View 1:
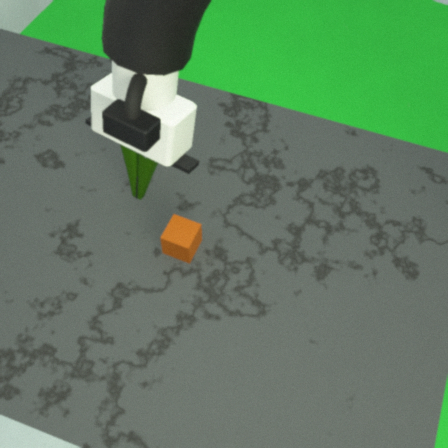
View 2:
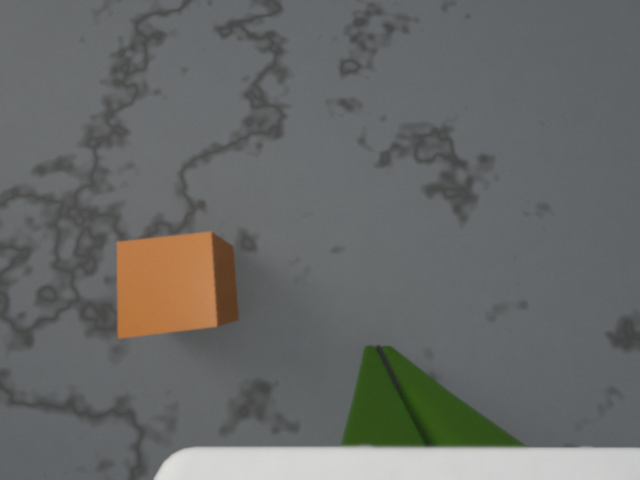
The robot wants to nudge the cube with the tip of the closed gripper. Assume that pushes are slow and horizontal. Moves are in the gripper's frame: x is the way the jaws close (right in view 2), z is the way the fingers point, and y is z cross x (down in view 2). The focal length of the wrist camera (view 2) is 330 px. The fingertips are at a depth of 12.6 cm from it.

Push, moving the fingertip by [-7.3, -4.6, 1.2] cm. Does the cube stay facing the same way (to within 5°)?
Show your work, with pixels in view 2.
The push goes from [377, 354] to [194, 229].
In view 2, it goes mostly left.
The center of mass is at [184, 285]. Projected to the push's height, it's at [194, 286].
The push's line passes above the center of mass.
Pushing left, above the center of mass, turns it counterclockwise.
Answer: No
